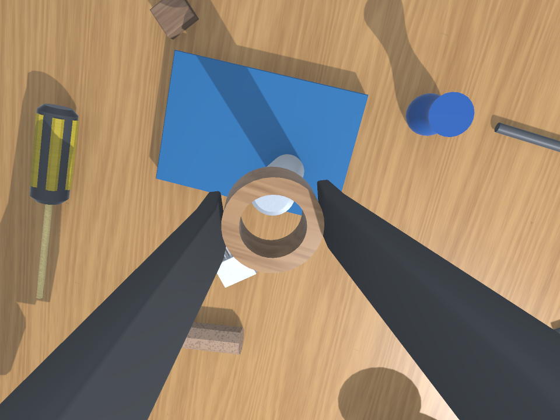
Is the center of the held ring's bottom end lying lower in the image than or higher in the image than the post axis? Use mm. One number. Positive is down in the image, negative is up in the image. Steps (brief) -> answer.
Leading end at (271, 211), post at (271, 194)
Gap along the axis ≈ 21.7 mm
Pushed straight on, it lands at (279, 198)
Its miss has a component of 4.1 px down in the image
Scale that way ≈ 2.53 px/mm
Offset = 4.1 / 2.53 = 1.6 mm
Answer: 1.6
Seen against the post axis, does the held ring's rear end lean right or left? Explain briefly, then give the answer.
Leading end at (271, 211)
10 mm back along its center line: (272, 222)
If it were straight, that would be at (267, 219)
The difference has a component of 5.5 px right
At about 3.21 px/mm, that's 5.5 / 3.21 = 1.7 mm
Its rear end leans asin(1.7 / 10) = 10° that way, so its leading end points left
Answer: Right
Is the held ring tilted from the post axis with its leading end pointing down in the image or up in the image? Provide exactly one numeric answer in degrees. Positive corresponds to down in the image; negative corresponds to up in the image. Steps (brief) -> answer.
Leading end at (271, 211)
10 mm back along its center line: (272, 222)
If it were straight, that would be at (267, 219)
The difference has a component of 3.2 px down in the image
At about 3.12 px/mm, that's 3.2 / 3.12 = 1.0 mm
Its rear end leans asin(1.0 / 10) = 6° that way, so its leading end points up in the image
Answer: -6
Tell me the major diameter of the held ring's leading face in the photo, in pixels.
93 px
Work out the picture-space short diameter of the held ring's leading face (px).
87 px
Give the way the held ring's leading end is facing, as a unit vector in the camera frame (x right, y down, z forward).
[-0.06, -0.34, 0.94]
